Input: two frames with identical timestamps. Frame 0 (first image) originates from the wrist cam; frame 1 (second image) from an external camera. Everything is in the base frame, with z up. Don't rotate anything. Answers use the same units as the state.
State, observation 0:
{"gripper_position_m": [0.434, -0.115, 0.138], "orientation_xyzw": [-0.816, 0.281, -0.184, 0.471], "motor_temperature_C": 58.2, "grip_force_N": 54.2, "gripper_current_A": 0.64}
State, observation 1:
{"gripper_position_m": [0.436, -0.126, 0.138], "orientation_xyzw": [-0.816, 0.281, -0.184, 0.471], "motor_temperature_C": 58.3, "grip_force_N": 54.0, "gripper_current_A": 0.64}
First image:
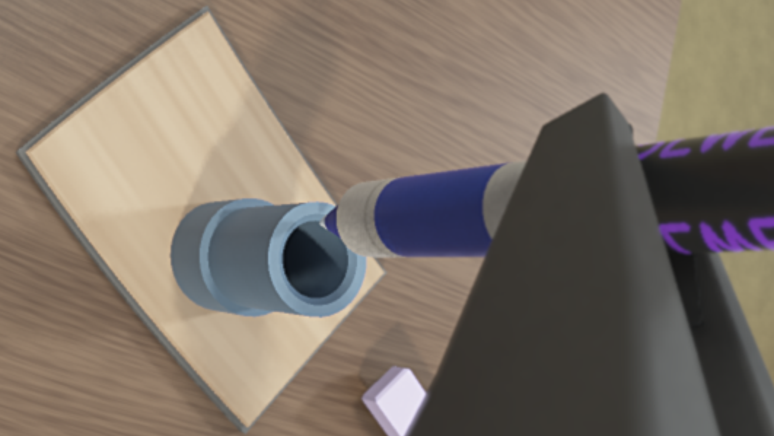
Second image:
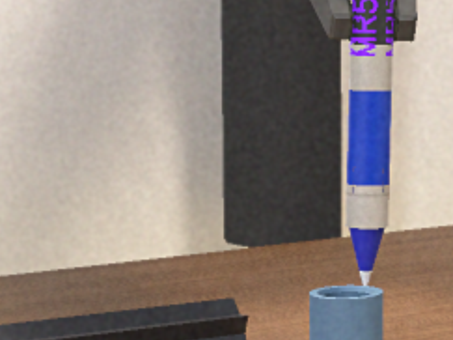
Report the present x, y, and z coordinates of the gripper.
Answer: [0.436, -0.126, 0.138]
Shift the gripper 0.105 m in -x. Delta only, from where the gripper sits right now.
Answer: [-0.105, 0.000, 0.000]
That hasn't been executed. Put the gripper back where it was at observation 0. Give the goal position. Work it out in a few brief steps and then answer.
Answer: Now at [0.436, -0.126, 0.138]
Move by [-0.002, 0.011, 0.000]
x: 0.436 - 0.002 = 0.434
y: -0.126 + 0.011 = -0.115
z: 0.138 + 0.000 = 0.138
Answer: [0.434, -0.115, 0.138]
